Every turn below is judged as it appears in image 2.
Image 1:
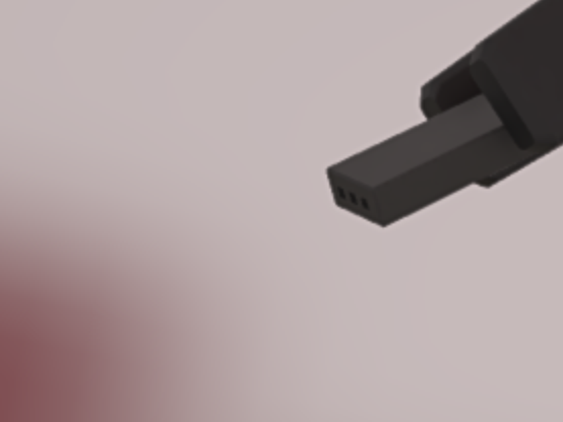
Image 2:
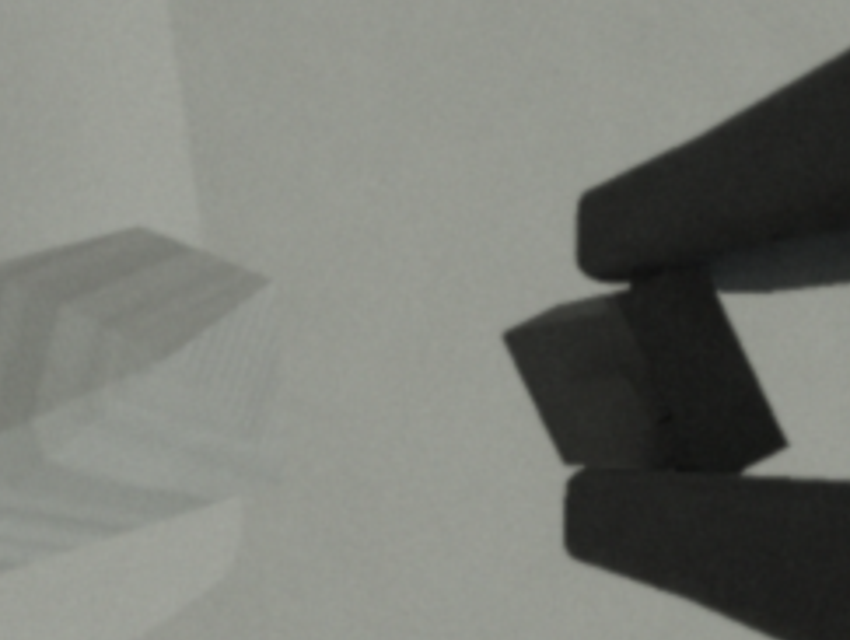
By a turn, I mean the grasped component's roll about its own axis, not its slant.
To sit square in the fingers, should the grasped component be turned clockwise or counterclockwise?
Clockwise
